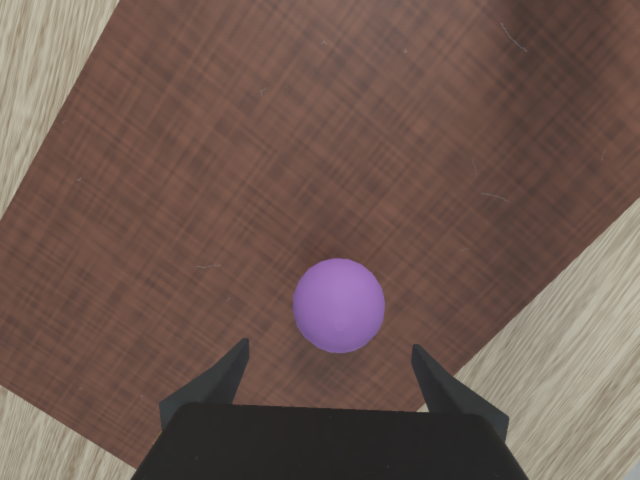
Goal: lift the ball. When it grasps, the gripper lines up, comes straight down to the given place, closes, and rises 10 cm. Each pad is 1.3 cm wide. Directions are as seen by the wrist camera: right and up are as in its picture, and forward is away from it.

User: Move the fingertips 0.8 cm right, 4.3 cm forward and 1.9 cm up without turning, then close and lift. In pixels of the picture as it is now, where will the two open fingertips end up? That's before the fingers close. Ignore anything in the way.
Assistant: [274, 300] and [403, 304]

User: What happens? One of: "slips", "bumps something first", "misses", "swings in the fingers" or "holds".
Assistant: holds

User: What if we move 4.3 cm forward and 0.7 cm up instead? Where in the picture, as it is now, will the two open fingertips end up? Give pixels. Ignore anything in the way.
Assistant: [263, 316] and [392, 320]

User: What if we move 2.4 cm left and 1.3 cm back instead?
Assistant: [198, 356] and [373, 362]
